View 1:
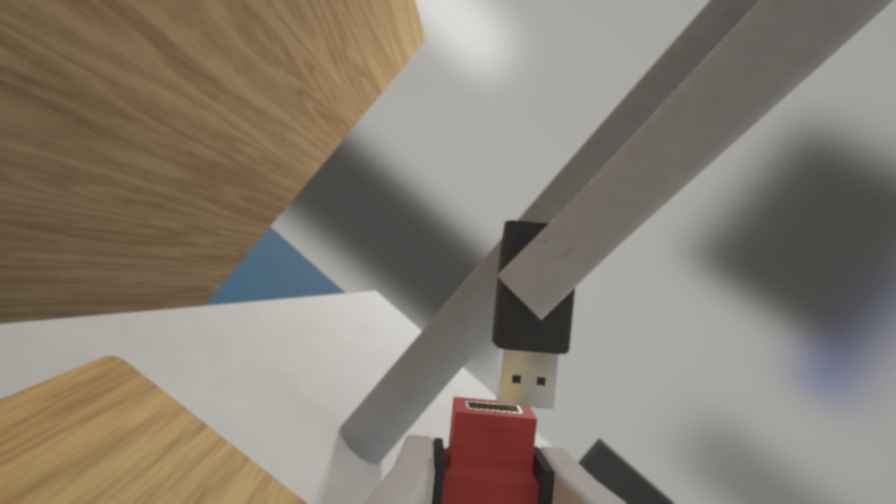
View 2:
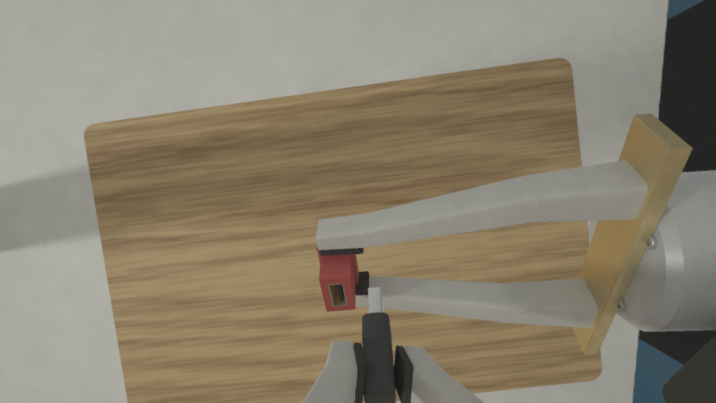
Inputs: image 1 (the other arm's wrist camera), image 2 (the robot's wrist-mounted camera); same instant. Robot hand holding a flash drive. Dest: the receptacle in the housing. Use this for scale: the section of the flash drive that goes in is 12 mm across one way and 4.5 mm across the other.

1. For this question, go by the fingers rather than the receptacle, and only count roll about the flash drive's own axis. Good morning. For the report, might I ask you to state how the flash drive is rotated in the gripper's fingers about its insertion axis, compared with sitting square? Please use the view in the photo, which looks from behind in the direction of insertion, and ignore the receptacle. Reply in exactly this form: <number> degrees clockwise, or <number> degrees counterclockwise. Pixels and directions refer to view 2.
14 degrees counterclockwise
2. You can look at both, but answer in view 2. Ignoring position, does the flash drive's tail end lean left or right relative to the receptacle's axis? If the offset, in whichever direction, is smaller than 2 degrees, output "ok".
ok
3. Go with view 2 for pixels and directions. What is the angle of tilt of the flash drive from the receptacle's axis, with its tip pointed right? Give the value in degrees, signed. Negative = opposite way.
1
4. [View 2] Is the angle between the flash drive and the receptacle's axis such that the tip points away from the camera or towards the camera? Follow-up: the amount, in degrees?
0 degrees
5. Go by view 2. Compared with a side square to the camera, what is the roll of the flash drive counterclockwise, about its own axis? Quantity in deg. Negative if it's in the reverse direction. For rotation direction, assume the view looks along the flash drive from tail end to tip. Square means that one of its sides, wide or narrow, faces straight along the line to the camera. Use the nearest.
4
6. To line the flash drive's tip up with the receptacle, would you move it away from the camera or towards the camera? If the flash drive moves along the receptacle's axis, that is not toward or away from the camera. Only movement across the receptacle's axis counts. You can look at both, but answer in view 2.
away
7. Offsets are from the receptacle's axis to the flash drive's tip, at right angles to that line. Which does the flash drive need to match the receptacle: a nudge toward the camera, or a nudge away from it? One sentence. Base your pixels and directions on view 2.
It needs a nudge away from the camera.
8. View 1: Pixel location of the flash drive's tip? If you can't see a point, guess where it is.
(524, 403)
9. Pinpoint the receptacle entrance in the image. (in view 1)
(493, 407)
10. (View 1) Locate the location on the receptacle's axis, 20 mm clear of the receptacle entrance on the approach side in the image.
(501, 325)
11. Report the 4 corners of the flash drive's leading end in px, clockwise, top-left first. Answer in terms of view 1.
(494, 398), (548, 403), (554, 409), (498, 404)
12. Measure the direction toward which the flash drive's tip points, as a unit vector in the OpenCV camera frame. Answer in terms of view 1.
[-0.09, 1.00, 0.00]
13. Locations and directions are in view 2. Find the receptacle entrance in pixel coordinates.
(337, 295)
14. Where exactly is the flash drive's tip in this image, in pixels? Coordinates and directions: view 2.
(375, 297)
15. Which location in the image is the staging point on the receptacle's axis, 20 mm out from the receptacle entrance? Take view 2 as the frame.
(336, 341)
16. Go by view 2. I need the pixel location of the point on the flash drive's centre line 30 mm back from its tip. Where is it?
(379, 376)
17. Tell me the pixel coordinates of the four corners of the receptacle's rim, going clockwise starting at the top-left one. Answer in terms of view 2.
(329, 285), (342, 284), (346, 304), (333, 305)
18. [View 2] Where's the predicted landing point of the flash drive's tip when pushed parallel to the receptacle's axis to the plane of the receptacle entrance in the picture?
(374, 285)
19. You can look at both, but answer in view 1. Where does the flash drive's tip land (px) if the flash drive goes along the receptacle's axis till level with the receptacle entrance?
(521, 431)
